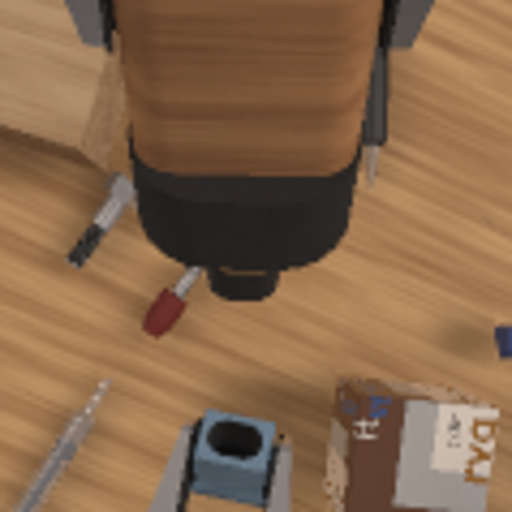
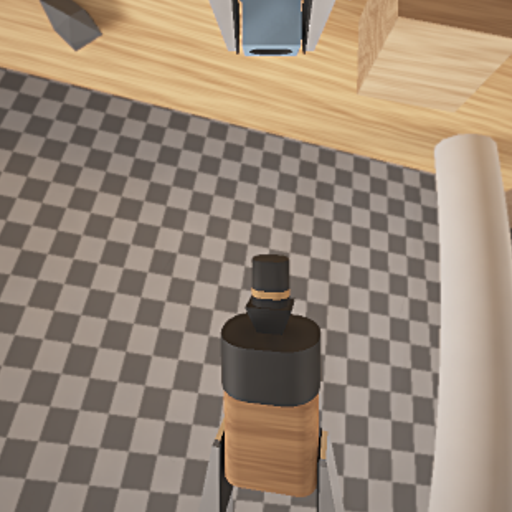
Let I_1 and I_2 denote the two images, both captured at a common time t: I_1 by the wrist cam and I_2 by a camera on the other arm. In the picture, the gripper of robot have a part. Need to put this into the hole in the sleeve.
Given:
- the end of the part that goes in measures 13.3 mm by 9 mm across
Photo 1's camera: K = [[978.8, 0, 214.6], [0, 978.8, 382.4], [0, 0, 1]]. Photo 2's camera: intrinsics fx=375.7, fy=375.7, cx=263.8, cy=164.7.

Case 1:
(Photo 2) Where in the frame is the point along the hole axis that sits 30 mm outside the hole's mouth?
(271, 144)

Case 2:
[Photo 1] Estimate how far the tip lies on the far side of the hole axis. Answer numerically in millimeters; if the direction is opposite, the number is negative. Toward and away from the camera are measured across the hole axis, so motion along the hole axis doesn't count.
2.6

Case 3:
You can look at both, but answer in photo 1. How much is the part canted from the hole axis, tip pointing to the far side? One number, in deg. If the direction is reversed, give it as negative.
1

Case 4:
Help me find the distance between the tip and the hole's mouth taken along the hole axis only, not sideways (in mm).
69.4 mm

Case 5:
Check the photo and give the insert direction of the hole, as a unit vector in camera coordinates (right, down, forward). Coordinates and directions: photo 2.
[0.00, -1.00, -0.08]

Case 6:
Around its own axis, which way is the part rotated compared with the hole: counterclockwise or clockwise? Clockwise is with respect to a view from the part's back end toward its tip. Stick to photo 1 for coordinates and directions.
counterclockwise

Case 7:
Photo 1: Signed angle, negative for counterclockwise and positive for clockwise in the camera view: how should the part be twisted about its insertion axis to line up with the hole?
10°

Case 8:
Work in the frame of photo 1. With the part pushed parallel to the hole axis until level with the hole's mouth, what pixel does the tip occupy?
(238, 429)

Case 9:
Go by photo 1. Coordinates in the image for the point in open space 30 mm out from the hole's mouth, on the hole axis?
(236, 386)

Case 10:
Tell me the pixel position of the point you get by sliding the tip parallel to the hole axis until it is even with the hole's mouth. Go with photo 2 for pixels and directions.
(270, 53)

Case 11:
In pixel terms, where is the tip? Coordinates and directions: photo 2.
(270, 258)

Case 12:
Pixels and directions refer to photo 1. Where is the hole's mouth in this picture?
(235, 439)

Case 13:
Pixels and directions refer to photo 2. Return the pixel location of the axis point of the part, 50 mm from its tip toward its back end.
(271, 396)

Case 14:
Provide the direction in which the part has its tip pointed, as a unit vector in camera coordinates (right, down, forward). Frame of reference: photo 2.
[-0.01, -1.00, -0.06]

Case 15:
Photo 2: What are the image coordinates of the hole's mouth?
(271, 51)

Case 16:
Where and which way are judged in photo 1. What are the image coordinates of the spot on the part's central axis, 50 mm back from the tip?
(246, 96)

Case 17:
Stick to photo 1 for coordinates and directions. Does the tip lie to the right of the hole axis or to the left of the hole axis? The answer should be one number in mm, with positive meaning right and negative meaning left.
0.7

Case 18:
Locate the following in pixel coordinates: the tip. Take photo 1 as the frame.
(243, 281)
